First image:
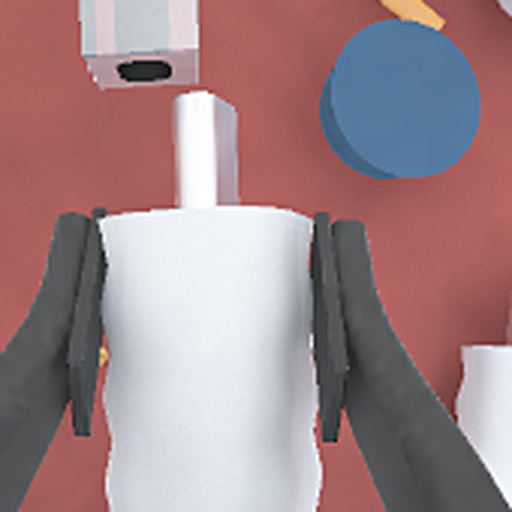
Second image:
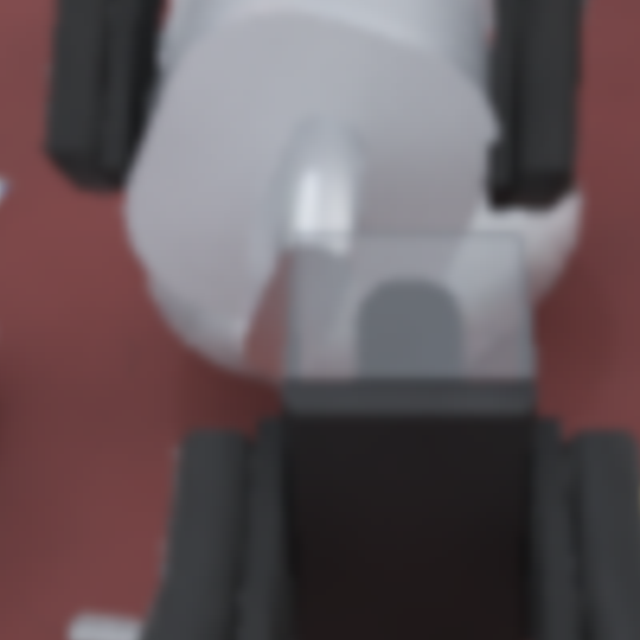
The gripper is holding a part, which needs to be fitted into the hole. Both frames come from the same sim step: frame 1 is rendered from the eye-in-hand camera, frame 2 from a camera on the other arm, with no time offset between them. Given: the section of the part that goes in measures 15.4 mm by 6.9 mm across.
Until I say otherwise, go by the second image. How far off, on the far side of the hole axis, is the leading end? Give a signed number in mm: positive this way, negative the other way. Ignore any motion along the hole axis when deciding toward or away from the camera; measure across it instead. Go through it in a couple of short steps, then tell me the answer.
The second image: leading end at (295, 311), hole at (409, 365)
The first image: leading end at (204, 103), hole at (144, 71)
Let g be the gap along the axis, d the offset away from the second image's camera, and s the offset to the right in the second image
s ≈ -9.7 mm
In the second image it looks 4.6 mm out along the axis: 0.57 g - 0.82 d - 0.04 s = 4.6
In the first image it looks 5.5 mm out along the axis: 0.98 g + 0.2 d + 0.02 s = 5.5
Solving: g = 6.0 mm, d = -1.0 mm
Answer: -1.0

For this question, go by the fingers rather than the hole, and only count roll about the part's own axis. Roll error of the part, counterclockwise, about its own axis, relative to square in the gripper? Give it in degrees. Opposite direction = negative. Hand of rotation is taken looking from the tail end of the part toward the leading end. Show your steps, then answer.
Across its leading end, its midline runs from (259, 299) to (332, 323)
Square in the fingers, that would run from (257, 311) to (334, 312)
So it's rolled about 21° counterclockwise
Answer: 21

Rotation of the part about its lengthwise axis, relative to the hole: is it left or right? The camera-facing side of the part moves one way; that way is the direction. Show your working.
Across its leading end, its midline runs from (259, 299) to (332, 323)
Matched to the hole, that would run from (257, 311) to (334, 312)
So it's rolled about 22° right
Answer: Right

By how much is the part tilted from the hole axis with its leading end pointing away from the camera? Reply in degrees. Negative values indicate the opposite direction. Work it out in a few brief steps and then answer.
Leading end at (295, 311)
50 mm back along its center line: (327, 21)
If it were straight, that would be at (317, 49)
The difference has a component of 29.2 px toward the camera
At about 8.63 px/mm, that's 29.2 / 8.63 = 3.4 mm
Its tail end leans asin(3.4 / 50) = 4° that way, so its leading end points away from the camera
Answer: 4

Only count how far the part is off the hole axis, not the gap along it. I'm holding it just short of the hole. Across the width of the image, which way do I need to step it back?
To the right.

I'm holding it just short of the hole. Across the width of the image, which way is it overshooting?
To the left.

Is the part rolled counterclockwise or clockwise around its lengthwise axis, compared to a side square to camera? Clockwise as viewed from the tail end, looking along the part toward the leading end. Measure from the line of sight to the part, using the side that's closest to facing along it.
Counterclockwise
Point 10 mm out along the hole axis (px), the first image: (147, 131)
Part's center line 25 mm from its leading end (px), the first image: (209, 257)
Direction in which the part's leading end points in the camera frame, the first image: [-0.03, -0.99, 0.13]
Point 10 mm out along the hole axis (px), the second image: (409, 300)
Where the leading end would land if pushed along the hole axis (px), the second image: (292, 351)
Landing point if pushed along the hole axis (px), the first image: (203, 66)

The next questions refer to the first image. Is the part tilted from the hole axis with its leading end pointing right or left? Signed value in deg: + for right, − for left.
1

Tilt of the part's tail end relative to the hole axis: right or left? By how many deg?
1° left
